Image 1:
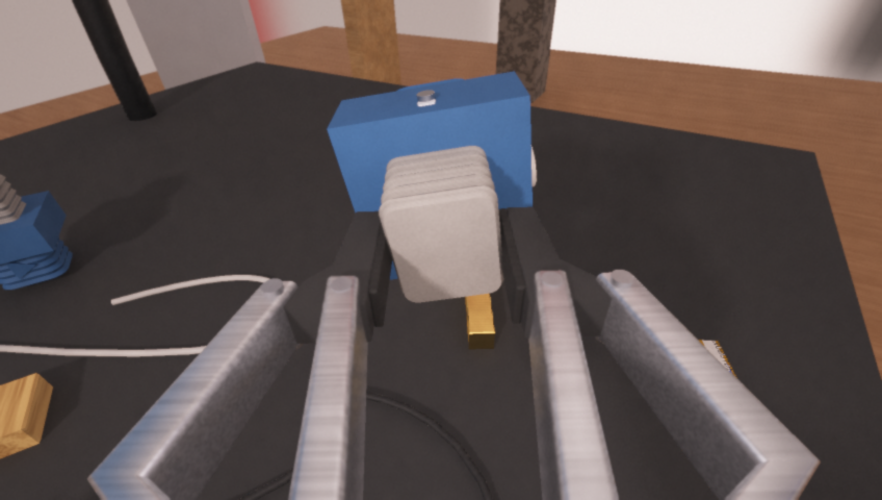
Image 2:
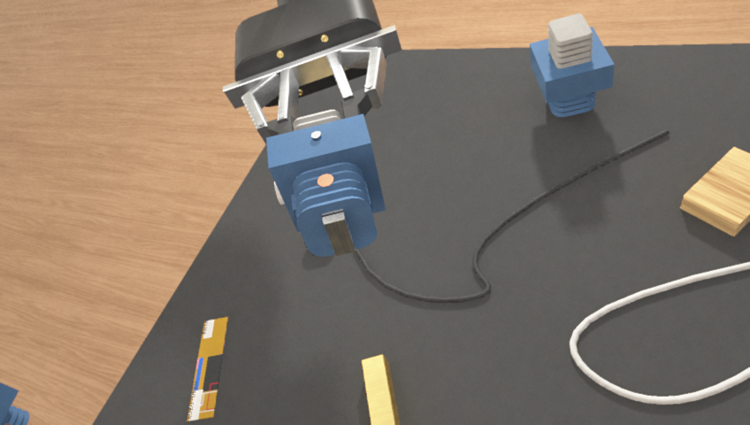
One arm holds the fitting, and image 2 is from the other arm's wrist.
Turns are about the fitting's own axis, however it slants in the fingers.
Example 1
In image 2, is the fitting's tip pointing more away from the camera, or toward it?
Toward
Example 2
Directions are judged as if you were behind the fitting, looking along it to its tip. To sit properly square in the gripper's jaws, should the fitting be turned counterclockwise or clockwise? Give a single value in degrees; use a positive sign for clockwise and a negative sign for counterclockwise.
7.3
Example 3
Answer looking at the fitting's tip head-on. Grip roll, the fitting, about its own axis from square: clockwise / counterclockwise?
Clockwise
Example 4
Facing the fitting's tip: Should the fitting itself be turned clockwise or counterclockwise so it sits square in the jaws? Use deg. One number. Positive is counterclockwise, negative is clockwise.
7.3
